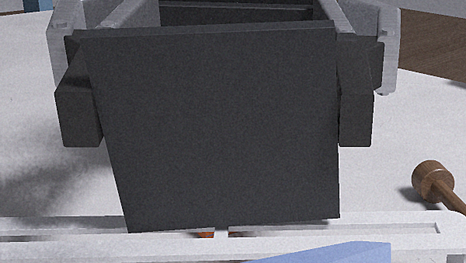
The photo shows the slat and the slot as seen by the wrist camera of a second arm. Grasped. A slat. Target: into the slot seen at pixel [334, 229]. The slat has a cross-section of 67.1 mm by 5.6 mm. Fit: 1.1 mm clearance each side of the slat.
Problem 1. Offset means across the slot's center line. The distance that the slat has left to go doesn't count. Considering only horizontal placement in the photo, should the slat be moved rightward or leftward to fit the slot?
It should be moved rightward.

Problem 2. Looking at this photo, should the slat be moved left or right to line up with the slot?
It should be moved right.

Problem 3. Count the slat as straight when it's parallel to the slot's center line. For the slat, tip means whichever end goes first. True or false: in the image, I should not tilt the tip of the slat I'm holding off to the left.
False
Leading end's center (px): [236, 220]
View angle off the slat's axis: 52°
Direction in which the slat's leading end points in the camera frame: [-0.01, 0.83, 0.55]
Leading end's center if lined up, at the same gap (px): [335, 221]
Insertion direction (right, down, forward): [-0.05, 0.93, 0.37]
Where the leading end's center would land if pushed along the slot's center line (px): [236, 228]

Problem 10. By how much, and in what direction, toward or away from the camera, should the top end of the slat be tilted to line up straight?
11° away from the camera

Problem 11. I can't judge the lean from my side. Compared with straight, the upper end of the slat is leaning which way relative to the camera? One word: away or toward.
toward
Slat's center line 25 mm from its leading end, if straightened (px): [234, 148]
